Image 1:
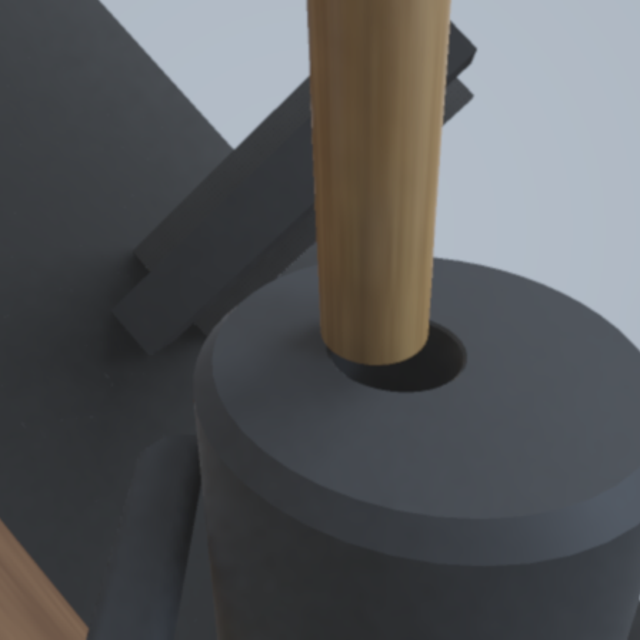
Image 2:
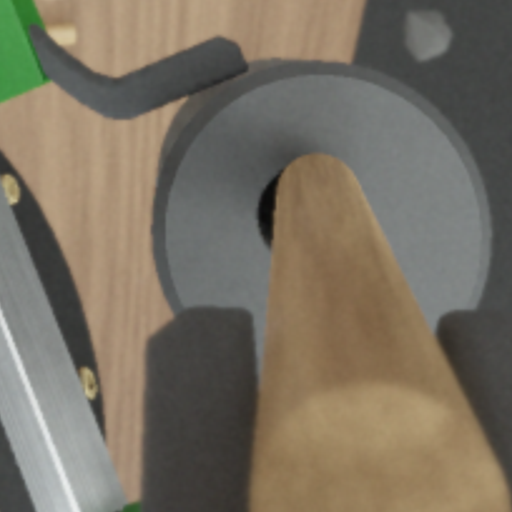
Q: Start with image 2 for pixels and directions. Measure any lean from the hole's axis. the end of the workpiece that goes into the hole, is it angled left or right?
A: right
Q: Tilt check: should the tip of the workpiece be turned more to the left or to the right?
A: left
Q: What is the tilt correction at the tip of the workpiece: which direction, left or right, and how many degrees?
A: Left, 7°
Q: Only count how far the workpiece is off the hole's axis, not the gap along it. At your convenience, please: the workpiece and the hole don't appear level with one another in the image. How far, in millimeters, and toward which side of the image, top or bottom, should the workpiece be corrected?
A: Toward the bottom, 2.6 mm
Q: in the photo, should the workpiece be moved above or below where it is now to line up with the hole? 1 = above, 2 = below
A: 2
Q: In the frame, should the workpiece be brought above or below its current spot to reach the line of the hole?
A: Below
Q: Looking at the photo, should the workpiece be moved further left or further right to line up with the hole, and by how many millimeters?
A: Further left, 1.4 mm
